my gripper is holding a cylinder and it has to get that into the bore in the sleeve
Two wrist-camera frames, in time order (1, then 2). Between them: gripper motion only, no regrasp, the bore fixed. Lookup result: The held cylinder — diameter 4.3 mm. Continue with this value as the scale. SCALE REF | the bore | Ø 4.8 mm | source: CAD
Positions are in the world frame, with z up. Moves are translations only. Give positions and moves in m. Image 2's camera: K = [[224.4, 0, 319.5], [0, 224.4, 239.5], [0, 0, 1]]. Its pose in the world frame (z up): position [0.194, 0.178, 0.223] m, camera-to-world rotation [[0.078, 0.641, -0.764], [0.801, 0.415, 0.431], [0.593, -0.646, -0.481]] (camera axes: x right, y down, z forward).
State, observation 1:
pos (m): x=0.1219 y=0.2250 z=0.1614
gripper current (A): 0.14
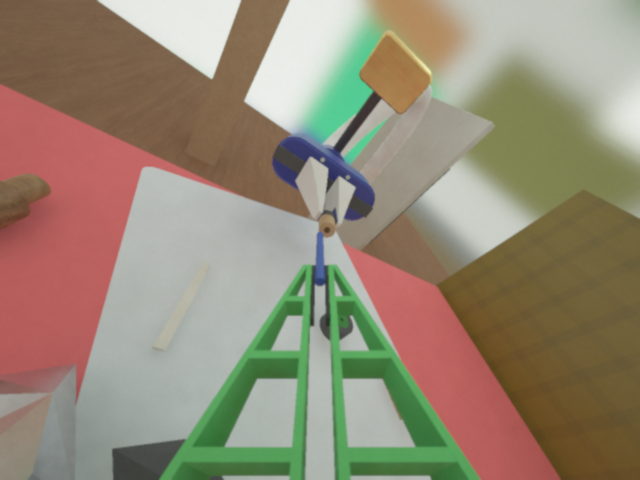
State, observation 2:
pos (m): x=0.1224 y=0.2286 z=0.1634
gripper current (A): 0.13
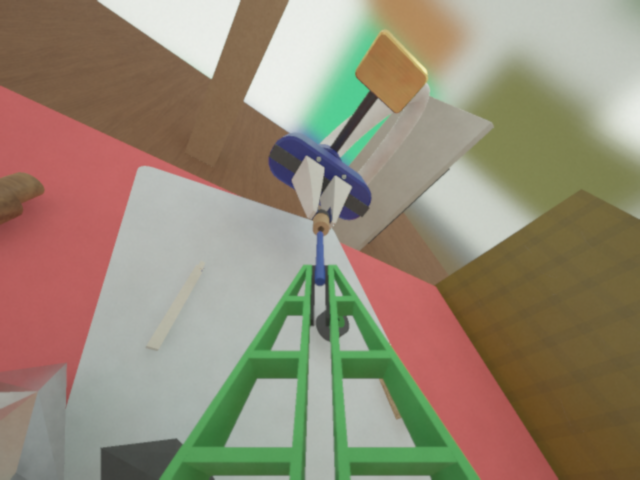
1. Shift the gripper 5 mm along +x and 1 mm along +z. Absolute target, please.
x=0.1274 y=0.2286 z=0.1644
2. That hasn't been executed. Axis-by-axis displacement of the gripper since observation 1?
x=0.0005 y=0.0036 z=0.0020
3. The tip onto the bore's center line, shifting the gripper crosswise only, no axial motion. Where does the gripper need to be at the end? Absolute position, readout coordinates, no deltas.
x=0.1227 y=0.2297 z=0.1629
